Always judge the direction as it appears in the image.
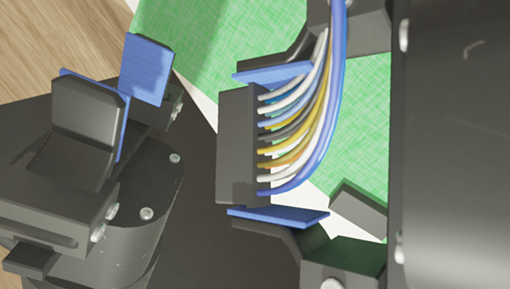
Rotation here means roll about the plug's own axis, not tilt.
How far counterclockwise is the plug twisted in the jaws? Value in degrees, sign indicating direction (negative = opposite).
-5
